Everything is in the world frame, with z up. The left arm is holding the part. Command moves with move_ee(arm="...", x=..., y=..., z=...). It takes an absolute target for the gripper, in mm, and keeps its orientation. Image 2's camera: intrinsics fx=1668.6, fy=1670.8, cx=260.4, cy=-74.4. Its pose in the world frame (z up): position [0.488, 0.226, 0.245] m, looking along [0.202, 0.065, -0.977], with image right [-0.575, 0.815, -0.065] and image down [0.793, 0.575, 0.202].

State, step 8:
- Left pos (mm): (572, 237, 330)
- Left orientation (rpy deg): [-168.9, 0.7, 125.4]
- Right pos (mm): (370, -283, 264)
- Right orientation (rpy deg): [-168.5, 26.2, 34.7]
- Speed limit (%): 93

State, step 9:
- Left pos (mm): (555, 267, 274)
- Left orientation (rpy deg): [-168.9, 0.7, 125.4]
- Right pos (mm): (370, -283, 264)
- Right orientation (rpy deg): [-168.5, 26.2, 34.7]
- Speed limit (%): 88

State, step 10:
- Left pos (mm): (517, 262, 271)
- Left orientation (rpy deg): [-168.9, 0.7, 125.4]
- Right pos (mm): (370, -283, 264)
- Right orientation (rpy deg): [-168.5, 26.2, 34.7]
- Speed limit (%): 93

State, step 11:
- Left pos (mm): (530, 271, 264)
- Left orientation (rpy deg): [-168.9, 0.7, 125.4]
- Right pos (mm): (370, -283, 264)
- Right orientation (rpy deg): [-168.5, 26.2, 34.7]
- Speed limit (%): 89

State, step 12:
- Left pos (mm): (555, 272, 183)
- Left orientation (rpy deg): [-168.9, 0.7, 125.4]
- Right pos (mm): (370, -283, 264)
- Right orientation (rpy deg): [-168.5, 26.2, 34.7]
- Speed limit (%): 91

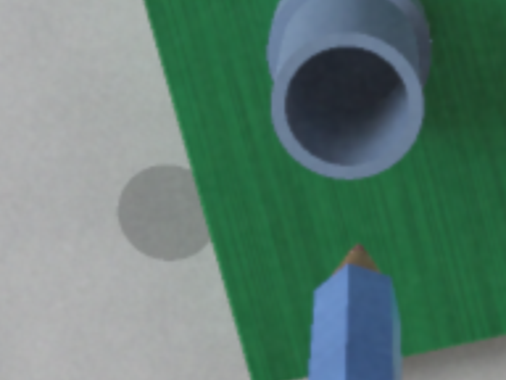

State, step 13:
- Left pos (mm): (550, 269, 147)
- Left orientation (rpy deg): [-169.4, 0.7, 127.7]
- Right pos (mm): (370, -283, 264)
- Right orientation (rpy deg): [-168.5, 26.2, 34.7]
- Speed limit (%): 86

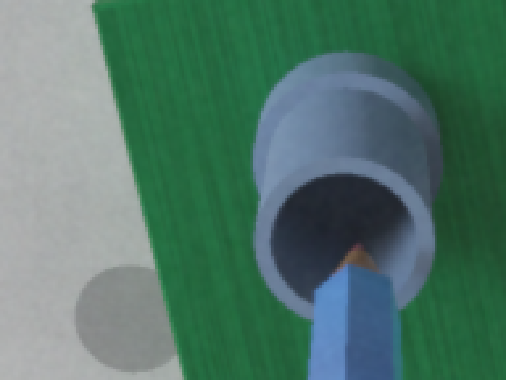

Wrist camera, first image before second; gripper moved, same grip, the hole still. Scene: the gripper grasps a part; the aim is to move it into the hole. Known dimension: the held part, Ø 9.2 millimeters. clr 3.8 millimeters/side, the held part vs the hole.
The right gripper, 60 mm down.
move_ee(arm="right", x=370, y=-283, z=204)
